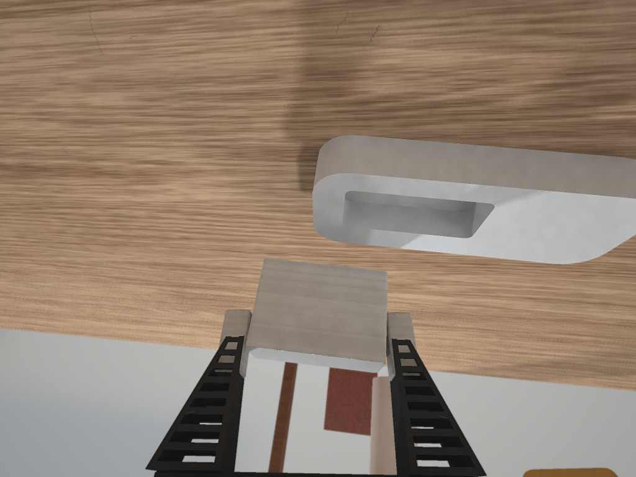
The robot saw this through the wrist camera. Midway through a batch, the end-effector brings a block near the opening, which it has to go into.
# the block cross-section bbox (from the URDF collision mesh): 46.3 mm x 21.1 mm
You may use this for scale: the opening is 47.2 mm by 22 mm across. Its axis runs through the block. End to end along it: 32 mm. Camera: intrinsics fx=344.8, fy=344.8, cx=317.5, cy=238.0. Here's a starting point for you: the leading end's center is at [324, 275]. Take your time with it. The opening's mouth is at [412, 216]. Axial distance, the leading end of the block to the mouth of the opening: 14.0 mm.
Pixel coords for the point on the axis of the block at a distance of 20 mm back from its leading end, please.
[319, 325]
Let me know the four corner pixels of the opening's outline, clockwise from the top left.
[345, 190], [497, 204], [470, 238], [341, 226]
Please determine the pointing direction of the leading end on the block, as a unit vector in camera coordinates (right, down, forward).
[0.12, -0.87, 0.49]
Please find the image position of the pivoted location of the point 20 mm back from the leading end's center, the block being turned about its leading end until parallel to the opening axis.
[319, 325]
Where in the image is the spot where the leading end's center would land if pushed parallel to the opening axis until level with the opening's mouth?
[328, 244]
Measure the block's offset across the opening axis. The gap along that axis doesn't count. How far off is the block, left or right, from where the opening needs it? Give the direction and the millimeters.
30.5 mm left
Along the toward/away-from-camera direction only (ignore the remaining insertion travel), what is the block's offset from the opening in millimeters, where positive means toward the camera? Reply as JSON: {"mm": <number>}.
{"mm": -23.7}
